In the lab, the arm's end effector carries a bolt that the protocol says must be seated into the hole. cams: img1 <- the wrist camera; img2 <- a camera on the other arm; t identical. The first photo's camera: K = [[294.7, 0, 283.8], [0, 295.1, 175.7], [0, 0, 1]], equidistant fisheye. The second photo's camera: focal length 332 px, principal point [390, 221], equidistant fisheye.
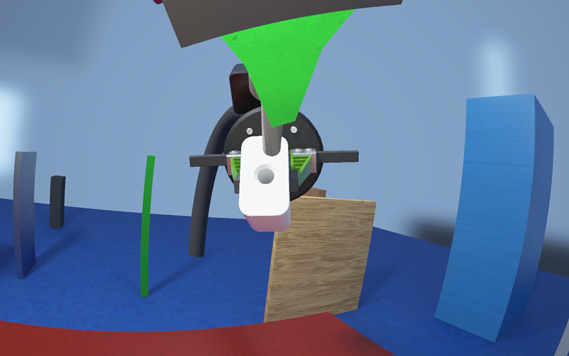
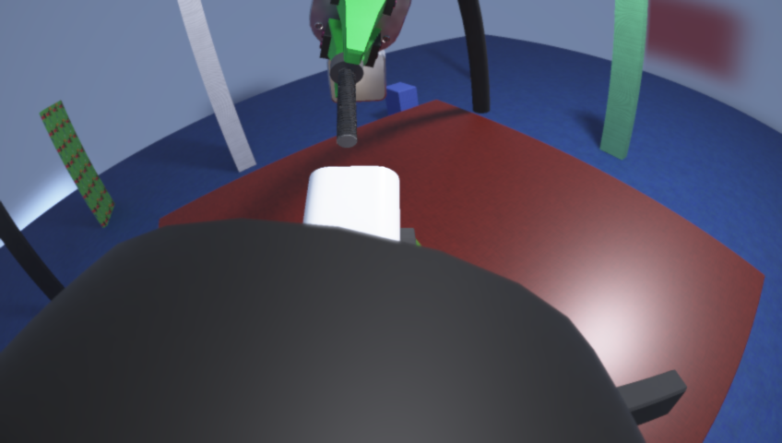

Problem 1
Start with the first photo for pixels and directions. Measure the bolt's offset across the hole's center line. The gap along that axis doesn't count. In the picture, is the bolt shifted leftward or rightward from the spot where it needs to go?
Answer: It's shifted rightward.

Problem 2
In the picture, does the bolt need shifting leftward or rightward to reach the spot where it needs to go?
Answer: It needs shifting leftward.

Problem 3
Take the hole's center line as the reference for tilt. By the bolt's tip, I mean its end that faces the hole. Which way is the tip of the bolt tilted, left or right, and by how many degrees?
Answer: Left, 5 degrees

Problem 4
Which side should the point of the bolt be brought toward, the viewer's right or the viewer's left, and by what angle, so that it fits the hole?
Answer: The viewer's right, 5°
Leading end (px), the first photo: [271, 149]
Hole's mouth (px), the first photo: [265, 174]
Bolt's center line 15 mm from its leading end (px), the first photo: [272, 128]
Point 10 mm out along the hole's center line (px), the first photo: [263, 167]
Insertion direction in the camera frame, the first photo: [0.03, 0.38, 0.92]
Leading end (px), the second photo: [346, 142]
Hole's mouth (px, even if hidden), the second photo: [356, 209]
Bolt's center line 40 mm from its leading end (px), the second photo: [346, 72]
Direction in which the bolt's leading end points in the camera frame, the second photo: [0.08, 0.91, -0.40]
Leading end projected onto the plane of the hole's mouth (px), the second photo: [340, 209]
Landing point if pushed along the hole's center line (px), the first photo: [275, 175]
